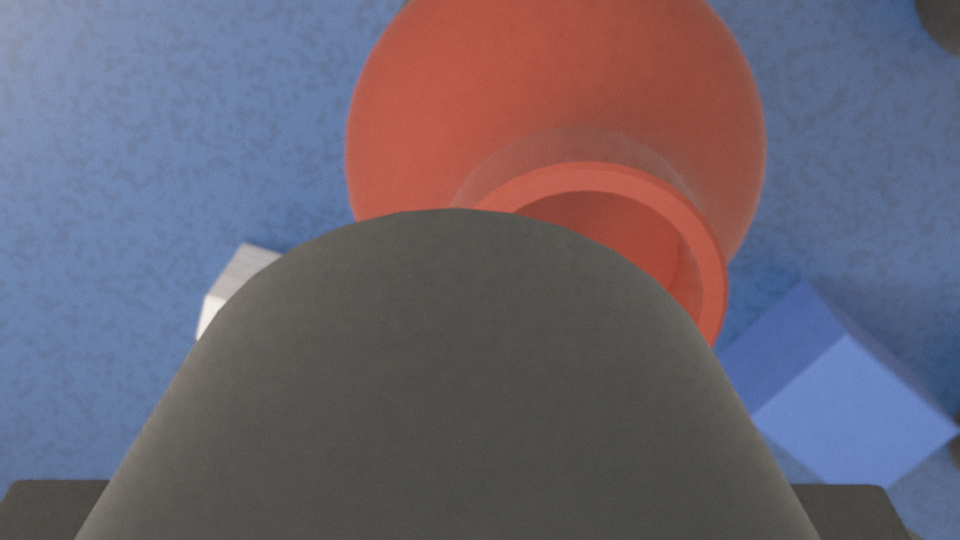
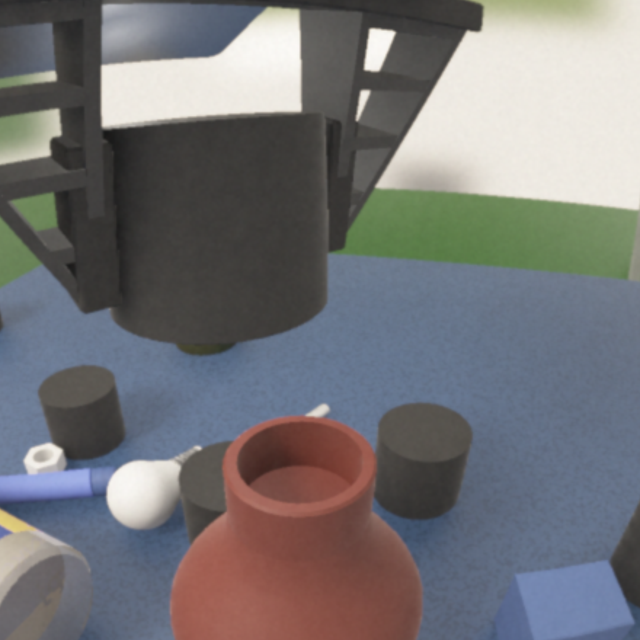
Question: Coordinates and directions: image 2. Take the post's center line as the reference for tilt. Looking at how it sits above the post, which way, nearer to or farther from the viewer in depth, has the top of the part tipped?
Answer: Away from the viewer

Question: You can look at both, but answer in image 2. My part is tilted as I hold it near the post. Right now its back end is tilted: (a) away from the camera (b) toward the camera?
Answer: a

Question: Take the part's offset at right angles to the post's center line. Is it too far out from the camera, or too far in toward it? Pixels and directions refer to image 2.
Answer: Too far in toward the camera, 1.5 mm.

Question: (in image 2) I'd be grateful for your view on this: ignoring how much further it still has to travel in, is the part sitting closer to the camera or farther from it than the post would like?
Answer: closer

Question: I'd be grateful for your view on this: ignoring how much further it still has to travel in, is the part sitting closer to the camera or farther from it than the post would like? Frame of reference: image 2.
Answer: closer

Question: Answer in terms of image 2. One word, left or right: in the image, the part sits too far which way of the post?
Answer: left
